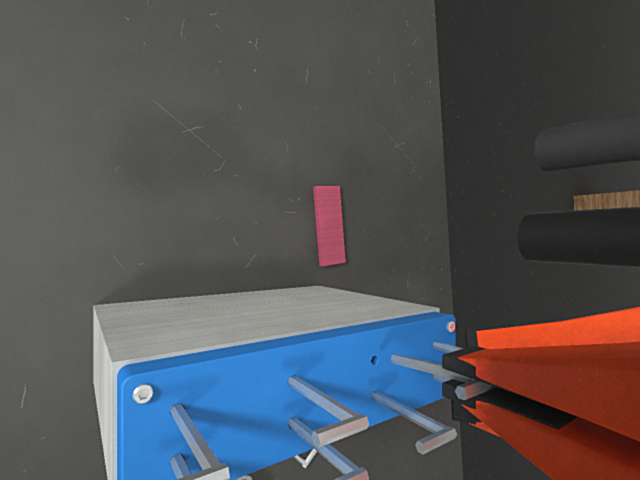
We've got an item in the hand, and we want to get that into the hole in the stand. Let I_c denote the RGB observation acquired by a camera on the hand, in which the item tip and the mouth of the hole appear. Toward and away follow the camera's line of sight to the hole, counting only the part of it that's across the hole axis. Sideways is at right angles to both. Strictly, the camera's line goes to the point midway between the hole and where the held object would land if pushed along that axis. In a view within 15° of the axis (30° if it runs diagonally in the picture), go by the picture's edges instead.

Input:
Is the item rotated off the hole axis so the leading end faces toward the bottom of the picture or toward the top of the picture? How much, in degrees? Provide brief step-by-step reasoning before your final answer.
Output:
Leading end at (393, 358)
30 mm back along its center line: (457, 374)
If it were straight, that would be at (458, 382)
The difference has a component of 7.1 px toward the top of the picture
At about 3.01 px/mm, that's 7.1 / 3.01 = 2.4 mm
Its back end leans asin(2.4 / 30) = 5° that way, so its leading end points toward the bottom of the picture
Answer: down, 5°
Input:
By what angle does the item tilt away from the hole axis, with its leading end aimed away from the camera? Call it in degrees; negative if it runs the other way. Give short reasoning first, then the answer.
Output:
If it were straight, the item would be seen about 49° from end-on
It's seen about 46° from end-on
Its back end leans 49 - 46 = 3° nearer to the camera, so its leading end points further from the camera
Answer: 3
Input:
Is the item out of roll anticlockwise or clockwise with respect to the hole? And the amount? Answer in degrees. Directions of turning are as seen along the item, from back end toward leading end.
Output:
Can't tell exactly from this view: probably between 12° clockwise and 23° anticlockwise. I'd look again from closer, or from another side.
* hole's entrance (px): (374, 360)
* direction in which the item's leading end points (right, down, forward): [-0.55, 0.09, 0.83]
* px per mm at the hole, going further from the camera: 1.7
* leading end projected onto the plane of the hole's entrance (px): (377, 352)
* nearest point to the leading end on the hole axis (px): (391, 366)
